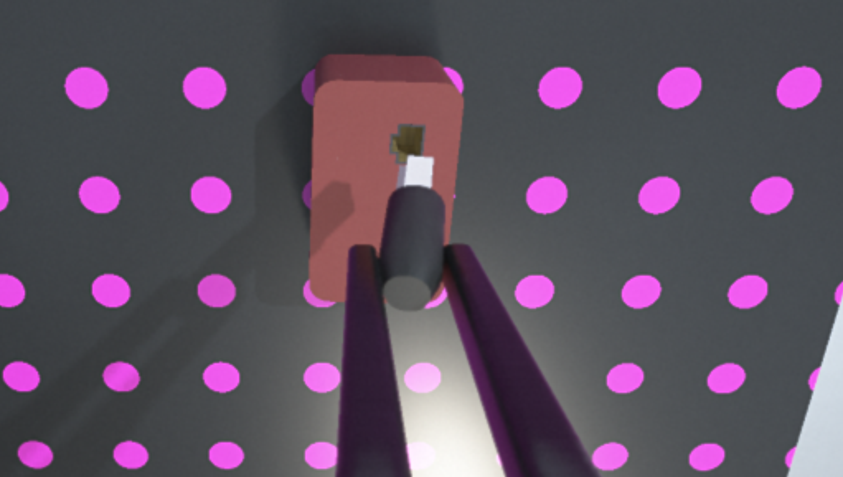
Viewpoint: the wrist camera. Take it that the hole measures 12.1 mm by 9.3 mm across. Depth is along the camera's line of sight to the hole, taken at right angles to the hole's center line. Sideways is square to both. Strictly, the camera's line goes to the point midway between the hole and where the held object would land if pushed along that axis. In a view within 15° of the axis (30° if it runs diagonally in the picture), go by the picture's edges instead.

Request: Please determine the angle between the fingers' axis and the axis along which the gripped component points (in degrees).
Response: 15
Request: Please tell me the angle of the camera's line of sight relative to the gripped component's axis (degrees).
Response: 34
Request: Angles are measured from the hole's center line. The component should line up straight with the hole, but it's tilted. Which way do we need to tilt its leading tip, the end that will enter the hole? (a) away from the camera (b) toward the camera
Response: a
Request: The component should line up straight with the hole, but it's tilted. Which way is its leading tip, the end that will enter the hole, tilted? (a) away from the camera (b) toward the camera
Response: b
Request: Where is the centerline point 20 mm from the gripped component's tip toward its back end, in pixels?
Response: [414, 219]
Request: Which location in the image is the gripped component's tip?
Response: [419, 174]
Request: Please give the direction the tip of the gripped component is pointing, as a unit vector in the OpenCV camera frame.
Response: [0.20, -0.49, 0.85]
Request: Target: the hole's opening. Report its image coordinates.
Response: [410, 144]
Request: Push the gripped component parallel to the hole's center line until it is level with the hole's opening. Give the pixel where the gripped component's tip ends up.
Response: [406, 135]
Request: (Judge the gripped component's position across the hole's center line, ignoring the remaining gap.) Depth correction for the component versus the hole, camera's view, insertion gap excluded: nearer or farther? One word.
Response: farther
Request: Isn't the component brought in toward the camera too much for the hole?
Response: Yes
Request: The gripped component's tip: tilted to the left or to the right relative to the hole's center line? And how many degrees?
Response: 14° right
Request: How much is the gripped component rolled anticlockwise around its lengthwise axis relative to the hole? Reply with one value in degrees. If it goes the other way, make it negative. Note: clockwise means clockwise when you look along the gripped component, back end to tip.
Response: 2
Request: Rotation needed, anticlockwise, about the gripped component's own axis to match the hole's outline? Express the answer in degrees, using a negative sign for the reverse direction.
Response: -2
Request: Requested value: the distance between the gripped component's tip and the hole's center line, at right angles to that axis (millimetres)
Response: 3
